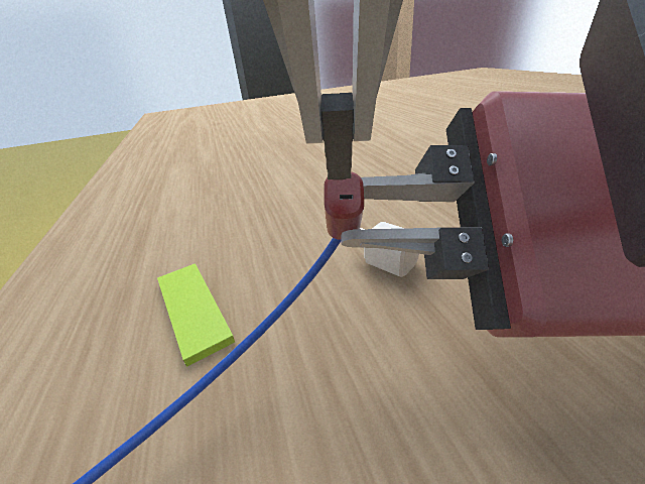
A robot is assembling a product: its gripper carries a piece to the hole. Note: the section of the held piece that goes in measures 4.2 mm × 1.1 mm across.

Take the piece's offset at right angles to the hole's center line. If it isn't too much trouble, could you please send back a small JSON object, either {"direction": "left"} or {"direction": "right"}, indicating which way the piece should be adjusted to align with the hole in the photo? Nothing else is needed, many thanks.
{"direction": "right"}
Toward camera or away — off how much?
1.9 mm away from the camera.
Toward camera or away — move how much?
1.9 mm toward the camera.
